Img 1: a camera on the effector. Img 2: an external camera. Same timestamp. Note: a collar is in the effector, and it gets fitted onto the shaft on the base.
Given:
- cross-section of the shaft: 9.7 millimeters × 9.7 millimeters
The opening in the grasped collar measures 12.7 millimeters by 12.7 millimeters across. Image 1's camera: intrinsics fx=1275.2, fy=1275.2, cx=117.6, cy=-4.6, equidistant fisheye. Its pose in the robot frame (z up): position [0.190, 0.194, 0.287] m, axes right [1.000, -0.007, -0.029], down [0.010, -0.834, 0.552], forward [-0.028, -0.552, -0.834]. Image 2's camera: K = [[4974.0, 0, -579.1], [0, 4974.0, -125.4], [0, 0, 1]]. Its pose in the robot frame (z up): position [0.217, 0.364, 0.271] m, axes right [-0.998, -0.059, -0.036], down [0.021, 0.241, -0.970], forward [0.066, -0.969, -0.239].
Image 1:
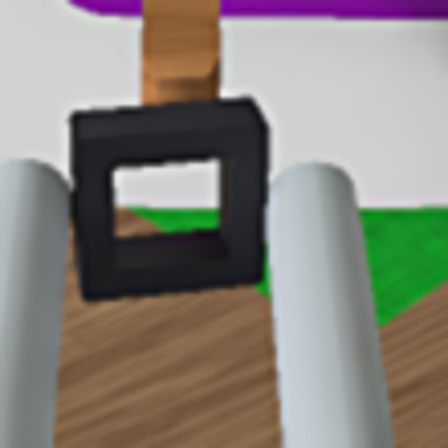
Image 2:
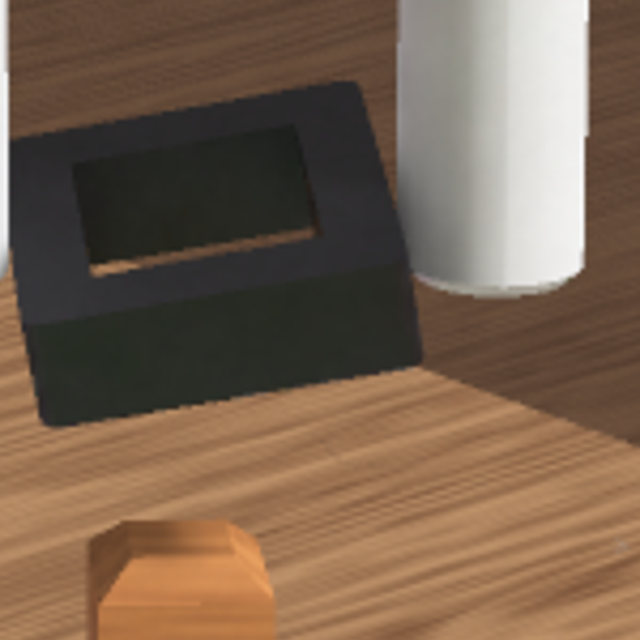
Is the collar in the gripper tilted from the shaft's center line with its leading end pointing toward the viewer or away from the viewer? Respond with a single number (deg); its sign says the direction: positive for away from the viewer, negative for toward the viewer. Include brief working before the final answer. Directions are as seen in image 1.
Leading end at (163, 184)
10 mm back along its center line: (179, 231)
If it were straight, that would be at (162, 247)
The difference has a component of 13.0 px toward the viewer
At about 6.7 px/mm, that's 13.0 / 6.7 = 1.9 mm
Its back end leans asin(1.9 / 10) = 11° that way, so its leading end points away from the viewer
=> 11
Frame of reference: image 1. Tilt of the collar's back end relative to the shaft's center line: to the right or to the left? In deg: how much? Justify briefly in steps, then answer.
Leading end at (163, 184)
10 mm back along its center line: (179, 231)
If it were straight, that would be at (162, 247)
The difference has a component of 16.8 px to the right
At about 9.44 px/mm, that's 16.8 / 9.44 = 1.8 mm
Its back end leans asin(1.8 / 10) = 10° that way, so its leading end points to the left
=> Right, 10°
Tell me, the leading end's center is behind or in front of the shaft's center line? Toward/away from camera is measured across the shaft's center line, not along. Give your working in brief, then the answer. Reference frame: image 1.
Image 1: leading end at (163, 184), shaft at (181, 96)
Image 2: leading end at (213, 304), shaft at (179, 538)
Let g be the gap along the axis, d the offset away from image 1's camera, and s the offset to the right in image 1
s ≈ -2.2 mm
In image 1 it looks 9.9 mm out along the axis: 0.62 g + 0.79 d + 0.01 s = 9.9
In image 2 it looks 13.0 mm out along the axis: 0.93 g + 0.36 d - 0.04 s = 13.0
Solving: g = 13.0 mm, d = 2.4 mm
=> Behind
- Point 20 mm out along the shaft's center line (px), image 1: (183, 211)
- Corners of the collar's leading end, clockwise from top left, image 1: (67, 109), (256, 93), (250, 252), (73, 270)
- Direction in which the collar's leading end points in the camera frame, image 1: [-0.14, -0.37, 0.92]
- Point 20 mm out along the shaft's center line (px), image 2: (179, 197)
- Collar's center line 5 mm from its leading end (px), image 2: (199, 227)
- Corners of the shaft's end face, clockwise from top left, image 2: (124, 520), (225, 519), (235, 556), (132, 557)
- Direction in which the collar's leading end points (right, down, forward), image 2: [0.22, 0.88, 0.41]
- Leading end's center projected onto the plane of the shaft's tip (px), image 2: (212, 521)
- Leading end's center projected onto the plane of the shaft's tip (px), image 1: (163, 112)
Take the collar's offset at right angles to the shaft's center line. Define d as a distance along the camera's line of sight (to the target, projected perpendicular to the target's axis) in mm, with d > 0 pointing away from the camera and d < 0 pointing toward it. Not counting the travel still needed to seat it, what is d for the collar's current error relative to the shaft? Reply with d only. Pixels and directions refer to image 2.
2.8
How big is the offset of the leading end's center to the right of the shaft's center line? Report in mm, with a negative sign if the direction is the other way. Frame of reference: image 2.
1.9
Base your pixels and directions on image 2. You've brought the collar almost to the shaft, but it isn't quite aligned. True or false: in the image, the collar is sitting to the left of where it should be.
False
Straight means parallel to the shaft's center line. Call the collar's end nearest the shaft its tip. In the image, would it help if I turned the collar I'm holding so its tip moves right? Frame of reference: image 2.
No
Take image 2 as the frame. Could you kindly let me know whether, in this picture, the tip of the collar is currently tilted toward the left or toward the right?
The tip is tilted toward the right.
